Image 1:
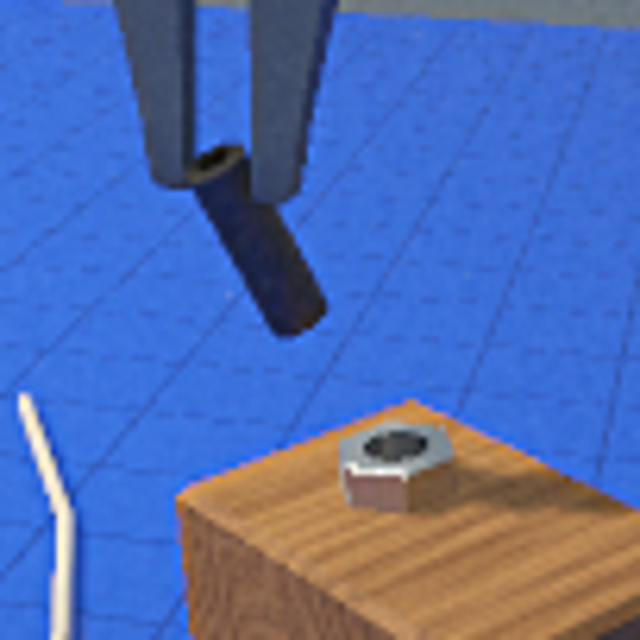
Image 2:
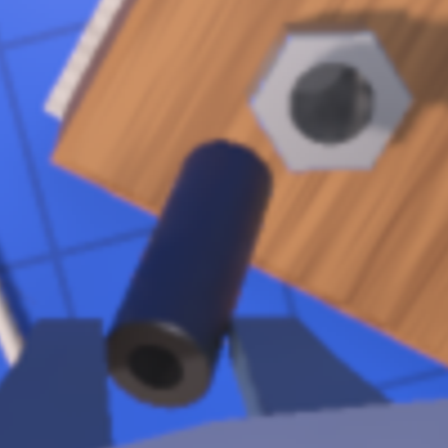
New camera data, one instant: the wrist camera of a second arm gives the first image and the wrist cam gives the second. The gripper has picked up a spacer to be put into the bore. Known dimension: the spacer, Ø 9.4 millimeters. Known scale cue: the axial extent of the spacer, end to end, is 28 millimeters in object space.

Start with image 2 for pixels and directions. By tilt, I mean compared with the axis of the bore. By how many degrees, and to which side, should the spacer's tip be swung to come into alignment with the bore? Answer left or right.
19 degrees, left
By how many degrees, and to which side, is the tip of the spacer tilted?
19° to the right
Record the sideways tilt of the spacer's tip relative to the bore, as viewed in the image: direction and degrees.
Right, 19°
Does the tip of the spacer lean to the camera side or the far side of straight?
It leans to the camera side, by 11°.
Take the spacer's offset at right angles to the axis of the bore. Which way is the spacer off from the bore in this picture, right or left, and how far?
Left, 12.8 mm
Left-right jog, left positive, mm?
-12.8 mm
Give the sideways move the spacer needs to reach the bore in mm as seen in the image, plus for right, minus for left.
+12.8 mm
